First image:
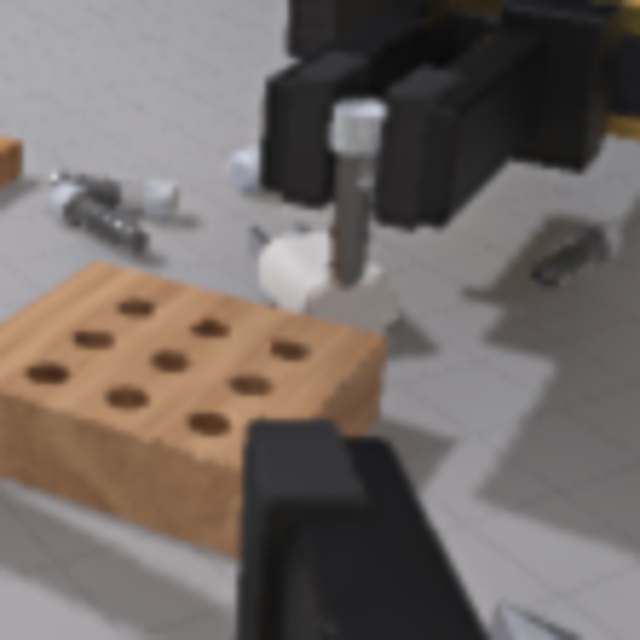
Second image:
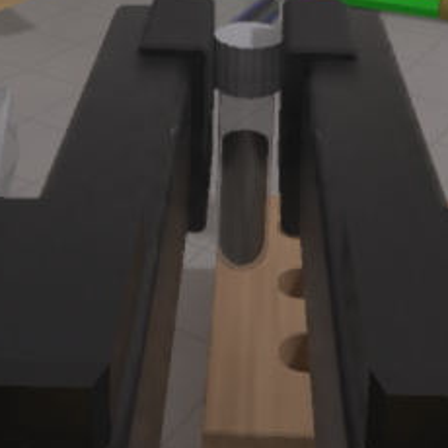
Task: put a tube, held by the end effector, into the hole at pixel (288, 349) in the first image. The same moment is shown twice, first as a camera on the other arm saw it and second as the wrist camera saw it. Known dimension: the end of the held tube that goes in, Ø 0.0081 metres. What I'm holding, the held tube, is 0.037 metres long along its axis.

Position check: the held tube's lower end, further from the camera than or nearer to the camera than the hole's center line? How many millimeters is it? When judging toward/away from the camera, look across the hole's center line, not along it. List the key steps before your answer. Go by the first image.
The first image: tip at (345, 289), hole at (288, 349)
The second image: tip at (240, 266), hole at (305, 351)
Let g be the gap along the axis, d the offset away from the first image's camera, and s the offset to the right in the first image
s ≈ 10.2 mm
In the first image it looks 12.5 mm out along the axis: 0.89 g + 0.45 d - 0.01 s = 12.5
In the second image it looks 10.8 mm out along the axis: 0.79 g - 0.56 d - 0.25 s = 10.8
Solving: g = 15.3 mm, d = -2.3 mm
Answer: Nearer, 2.3 mm
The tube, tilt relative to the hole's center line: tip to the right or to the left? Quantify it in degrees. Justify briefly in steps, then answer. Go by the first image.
Tip at (345, 289)
30 mm back along its center line: (358, 143)
If it were straight, that would be at (359, 143)
The difference has a component of 1.5 px to the left
At about 5.36 px/mm, that's 1.5 / 5.36 = 0.3 mm
Its tail end leans asin(0.3 / 30) = 1° that way, so its tip points to the right
Answer: Right, 1°
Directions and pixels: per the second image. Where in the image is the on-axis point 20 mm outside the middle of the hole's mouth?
(310, 234)
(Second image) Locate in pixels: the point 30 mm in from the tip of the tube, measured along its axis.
(247, 80)
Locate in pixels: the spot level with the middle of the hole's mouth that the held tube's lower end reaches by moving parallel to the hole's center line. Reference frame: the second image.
(238, 355)
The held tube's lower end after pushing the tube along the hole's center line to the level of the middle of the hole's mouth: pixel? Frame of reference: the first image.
(338, 359)
